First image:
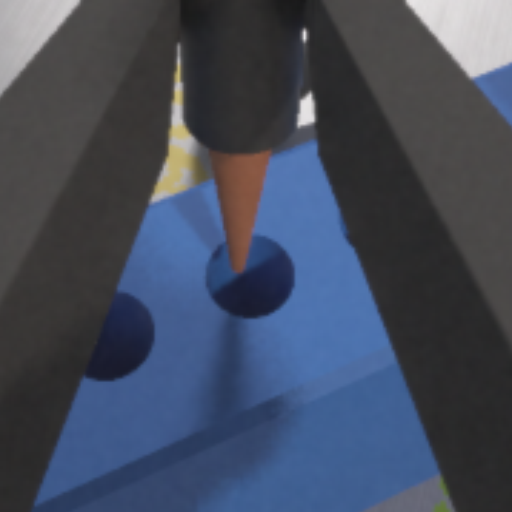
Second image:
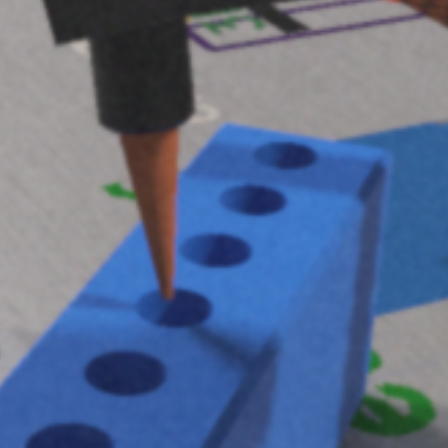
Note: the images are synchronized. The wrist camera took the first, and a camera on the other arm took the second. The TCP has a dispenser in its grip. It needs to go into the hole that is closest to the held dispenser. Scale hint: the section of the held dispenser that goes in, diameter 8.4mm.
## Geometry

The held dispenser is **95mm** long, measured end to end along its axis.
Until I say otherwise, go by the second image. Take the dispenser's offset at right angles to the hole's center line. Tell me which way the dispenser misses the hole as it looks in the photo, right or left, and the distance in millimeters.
Left, 0.9 millimeters
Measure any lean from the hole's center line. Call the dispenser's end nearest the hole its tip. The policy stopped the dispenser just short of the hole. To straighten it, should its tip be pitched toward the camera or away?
Its tip should be pitched away from the camera.
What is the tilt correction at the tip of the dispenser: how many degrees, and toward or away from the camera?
8° away from the camera
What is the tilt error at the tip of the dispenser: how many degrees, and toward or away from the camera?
8° toward the camera
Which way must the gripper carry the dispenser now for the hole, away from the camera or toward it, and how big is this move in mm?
Away from the camera, 1.2 mm.
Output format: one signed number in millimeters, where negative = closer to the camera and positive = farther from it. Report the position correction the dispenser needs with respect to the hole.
1.2
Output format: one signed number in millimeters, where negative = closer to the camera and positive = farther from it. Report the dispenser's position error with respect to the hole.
-1.2
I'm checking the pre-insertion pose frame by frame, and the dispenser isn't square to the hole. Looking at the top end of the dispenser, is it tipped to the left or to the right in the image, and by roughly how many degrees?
To the left, about 8°
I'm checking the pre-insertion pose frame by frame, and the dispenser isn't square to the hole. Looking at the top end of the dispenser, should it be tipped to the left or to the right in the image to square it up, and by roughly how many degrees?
To the right, about 8°
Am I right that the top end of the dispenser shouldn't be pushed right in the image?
No
